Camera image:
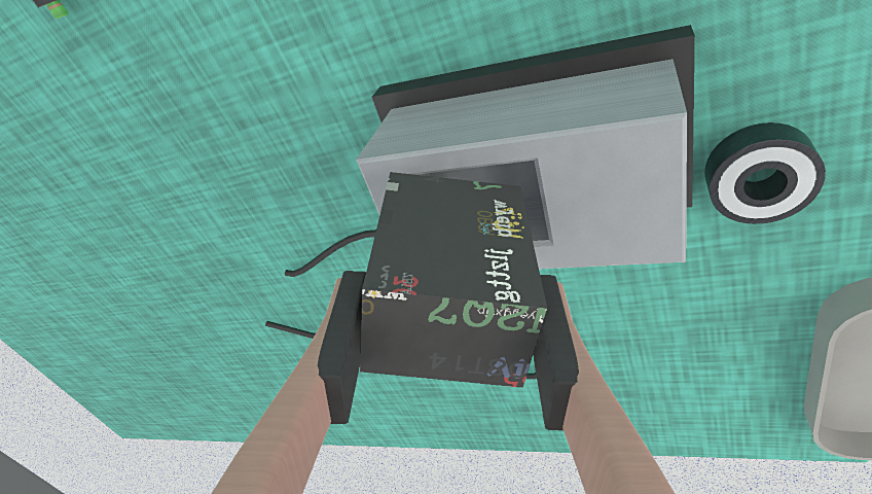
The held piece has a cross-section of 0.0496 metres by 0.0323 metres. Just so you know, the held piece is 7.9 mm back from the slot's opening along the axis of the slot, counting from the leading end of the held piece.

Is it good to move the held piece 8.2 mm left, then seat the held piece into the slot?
No. That move goes the wrong way. Tilt the held piece's tail end 10° left and 9° farther from the camera, pivoting on its leading end. Turn it 22° counterclockwise, as seen from its tail end. Shift the held piece 8.2 mm right. Then guide it straight in.
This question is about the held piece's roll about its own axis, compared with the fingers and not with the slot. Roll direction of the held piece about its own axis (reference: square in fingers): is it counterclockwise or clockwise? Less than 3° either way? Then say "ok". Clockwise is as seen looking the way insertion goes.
clockwise
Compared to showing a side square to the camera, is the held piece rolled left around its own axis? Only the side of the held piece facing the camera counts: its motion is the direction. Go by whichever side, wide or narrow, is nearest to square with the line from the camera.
no
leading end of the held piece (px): (450, 215)
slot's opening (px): (473, 211)
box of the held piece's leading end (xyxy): [385, 171, 520, 255]
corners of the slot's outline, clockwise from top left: (397, 179), (533, 162), (548, 242), (424, 250)
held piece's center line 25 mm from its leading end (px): (449, 251)
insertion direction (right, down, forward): [0.24, -0.63, 0.73]
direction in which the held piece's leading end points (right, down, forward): [0.03, -0.57, 0.82]
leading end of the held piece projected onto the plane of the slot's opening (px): (454, 204)
